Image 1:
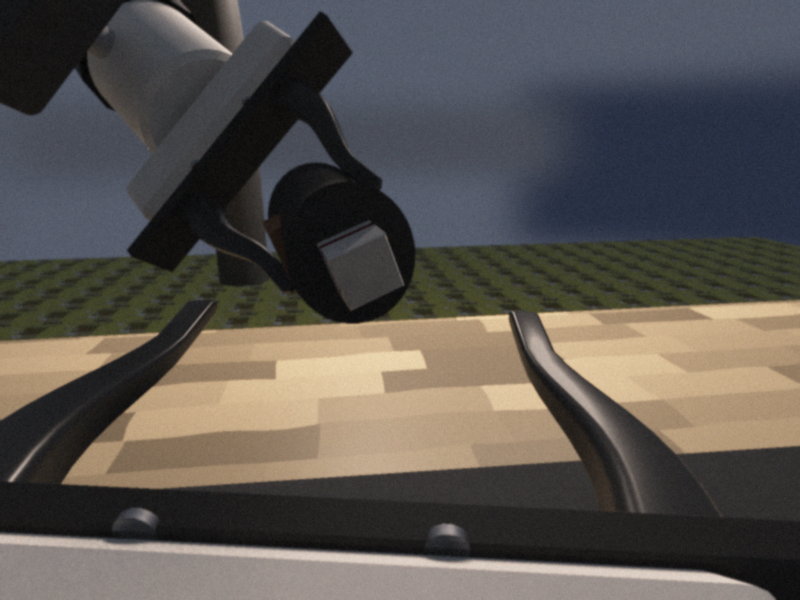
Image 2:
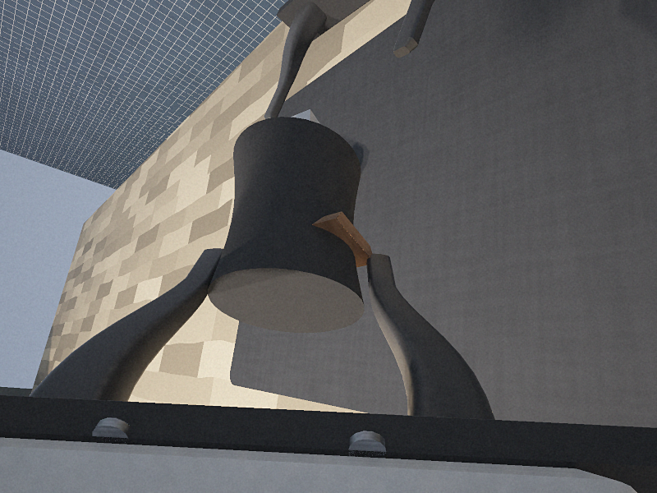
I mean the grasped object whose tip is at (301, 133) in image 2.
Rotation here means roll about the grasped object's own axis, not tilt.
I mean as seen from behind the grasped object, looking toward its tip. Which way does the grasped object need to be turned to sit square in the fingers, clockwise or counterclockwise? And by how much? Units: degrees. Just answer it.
Clockwise, 26.7°

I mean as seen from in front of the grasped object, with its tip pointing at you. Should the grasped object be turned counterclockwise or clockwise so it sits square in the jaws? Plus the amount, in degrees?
Counterclockwise, 26.7°
